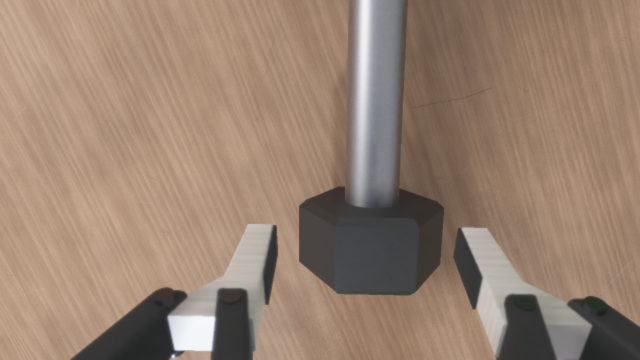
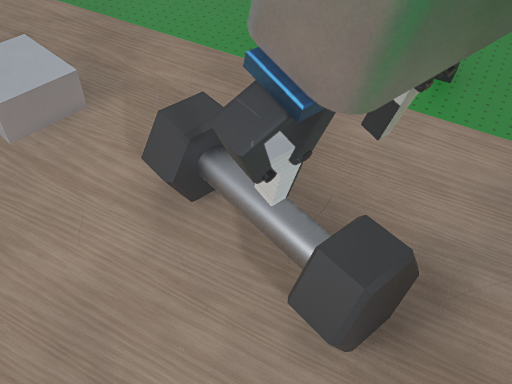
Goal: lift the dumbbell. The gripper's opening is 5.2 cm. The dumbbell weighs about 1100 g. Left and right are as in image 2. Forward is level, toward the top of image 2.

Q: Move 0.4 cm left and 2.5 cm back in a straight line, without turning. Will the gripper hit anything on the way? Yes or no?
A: No
